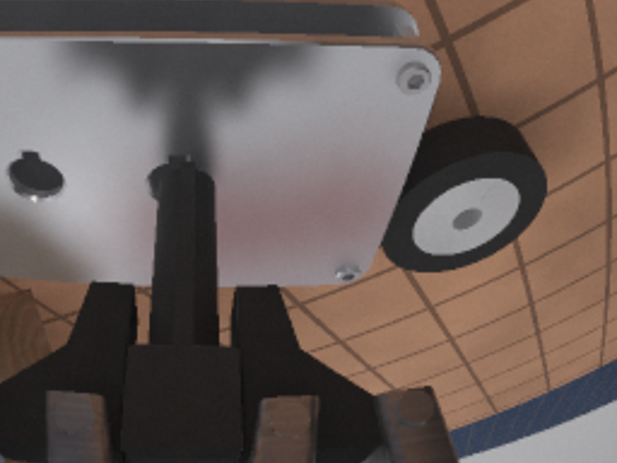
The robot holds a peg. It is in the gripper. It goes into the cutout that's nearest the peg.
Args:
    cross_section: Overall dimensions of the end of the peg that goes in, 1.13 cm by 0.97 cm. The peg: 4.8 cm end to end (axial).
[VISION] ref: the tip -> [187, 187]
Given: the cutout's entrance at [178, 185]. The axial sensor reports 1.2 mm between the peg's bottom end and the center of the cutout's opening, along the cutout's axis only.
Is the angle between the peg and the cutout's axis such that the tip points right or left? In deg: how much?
0°
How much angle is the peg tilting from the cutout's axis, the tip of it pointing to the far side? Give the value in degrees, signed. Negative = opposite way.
0
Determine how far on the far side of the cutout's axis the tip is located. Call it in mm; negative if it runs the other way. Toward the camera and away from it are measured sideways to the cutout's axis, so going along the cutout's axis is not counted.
-1
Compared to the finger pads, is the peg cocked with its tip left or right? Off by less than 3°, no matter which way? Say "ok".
ok
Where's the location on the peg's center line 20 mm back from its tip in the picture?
[184, 285]
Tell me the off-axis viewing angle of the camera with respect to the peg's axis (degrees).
47
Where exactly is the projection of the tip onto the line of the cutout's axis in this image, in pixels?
[177, 190]
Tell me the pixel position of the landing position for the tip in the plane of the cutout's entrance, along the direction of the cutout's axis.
[187, 182]
